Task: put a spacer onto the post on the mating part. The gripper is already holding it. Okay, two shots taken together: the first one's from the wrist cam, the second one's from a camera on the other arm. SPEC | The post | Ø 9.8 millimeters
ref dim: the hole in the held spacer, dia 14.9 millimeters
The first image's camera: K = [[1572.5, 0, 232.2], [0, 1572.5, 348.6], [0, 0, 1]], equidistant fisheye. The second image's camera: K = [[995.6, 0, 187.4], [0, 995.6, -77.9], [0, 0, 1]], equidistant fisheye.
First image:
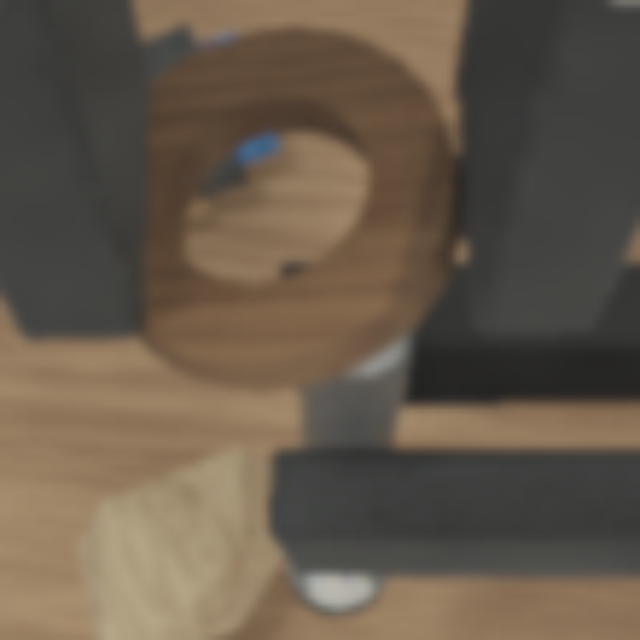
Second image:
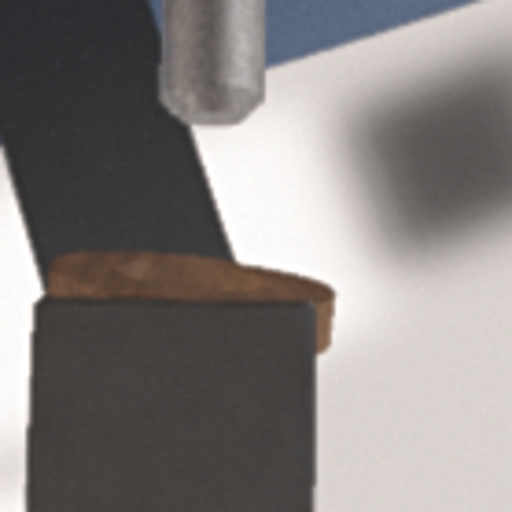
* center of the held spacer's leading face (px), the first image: [282, 221]
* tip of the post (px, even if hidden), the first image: [356, 310]
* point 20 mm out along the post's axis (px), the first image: [363, 209]
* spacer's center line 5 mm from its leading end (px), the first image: [264, 186]
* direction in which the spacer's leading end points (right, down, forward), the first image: [0.28, 0.41, 0.87]
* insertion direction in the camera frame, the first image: [0.05, 0.32, 0.95]
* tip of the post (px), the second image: [212, 120]
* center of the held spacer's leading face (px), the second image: [193, 275]
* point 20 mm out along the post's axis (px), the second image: [210, 338]
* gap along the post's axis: 13.9 mm
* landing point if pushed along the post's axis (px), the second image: [195, 134]
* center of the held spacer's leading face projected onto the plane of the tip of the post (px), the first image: [286, 289]
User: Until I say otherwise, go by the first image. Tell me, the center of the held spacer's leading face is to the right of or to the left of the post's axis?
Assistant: left
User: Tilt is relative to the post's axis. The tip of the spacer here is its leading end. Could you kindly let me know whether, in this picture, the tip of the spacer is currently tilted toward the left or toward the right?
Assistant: The tip is tilted toward the right.
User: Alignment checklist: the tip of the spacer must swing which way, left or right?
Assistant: left
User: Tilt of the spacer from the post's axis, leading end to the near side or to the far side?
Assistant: near side
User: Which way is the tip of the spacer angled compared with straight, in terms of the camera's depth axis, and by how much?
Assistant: Toward the camera, 6°
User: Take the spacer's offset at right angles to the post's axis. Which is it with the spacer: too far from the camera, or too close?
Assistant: Too far from the camera, 1.8 mm.
